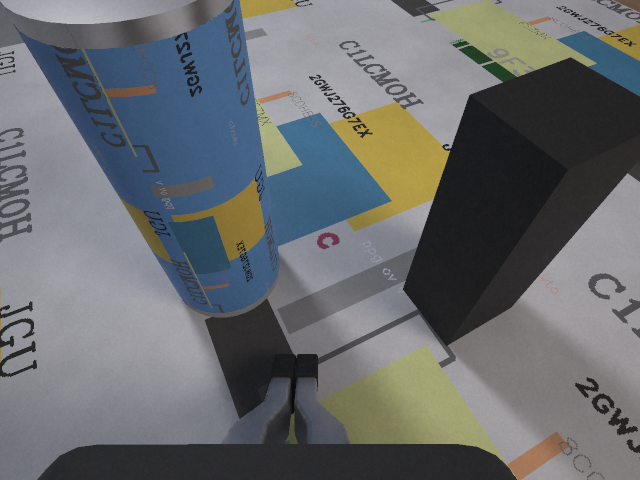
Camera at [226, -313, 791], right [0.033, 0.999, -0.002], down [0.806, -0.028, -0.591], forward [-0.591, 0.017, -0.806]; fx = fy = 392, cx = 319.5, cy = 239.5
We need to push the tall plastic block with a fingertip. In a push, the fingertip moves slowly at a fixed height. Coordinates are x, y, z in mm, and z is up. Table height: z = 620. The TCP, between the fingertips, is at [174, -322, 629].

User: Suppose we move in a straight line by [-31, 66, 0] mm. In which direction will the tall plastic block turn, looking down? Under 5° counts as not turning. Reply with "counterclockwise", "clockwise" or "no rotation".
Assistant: no rotation
